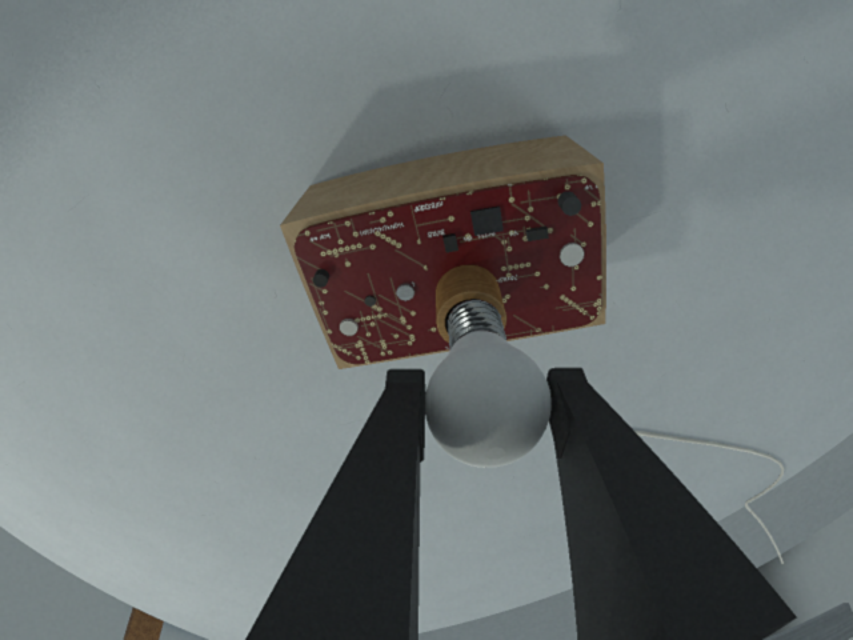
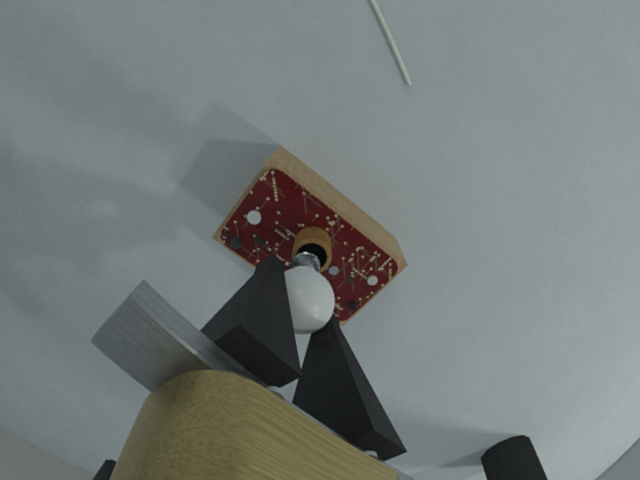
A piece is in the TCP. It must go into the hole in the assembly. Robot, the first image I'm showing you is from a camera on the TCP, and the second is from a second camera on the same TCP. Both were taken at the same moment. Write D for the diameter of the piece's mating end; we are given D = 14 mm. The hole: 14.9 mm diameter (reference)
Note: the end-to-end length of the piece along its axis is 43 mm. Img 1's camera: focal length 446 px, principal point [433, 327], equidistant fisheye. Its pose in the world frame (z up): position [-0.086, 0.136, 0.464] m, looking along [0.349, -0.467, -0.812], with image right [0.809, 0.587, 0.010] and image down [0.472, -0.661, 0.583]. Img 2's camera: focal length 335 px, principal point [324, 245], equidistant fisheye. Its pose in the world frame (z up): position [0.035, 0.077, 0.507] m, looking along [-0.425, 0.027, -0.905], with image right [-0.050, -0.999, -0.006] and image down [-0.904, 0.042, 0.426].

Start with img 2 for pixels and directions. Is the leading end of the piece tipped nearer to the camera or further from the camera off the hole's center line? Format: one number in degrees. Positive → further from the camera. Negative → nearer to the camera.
0
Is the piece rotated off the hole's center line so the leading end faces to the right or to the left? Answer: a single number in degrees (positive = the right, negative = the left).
0
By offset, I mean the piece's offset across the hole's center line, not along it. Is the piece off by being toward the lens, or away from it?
Away from the lens, 2 mm.
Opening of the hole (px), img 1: [471, 322]
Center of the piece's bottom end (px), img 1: [474, 321]
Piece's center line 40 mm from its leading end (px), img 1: [493, 441]
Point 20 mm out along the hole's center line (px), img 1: [478, 371]
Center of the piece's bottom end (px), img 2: [305, 264]
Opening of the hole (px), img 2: [311, 257]
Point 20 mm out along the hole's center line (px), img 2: [309, 278]
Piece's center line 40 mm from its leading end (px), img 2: [298, 316]
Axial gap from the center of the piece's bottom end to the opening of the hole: 4 mm
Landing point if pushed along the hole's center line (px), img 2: [306, 260]
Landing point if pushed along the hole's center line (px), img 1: [473, 312]
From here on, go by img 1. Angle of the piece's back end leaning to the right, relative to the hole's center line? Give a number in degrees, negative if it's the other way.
1
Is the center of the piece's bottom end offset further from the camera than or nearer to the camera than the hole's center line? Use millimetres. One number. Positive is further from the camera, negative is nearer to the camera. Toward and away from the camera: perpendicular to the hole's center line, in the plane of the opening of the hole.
-3
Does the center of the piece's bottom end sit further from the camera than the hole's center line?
No
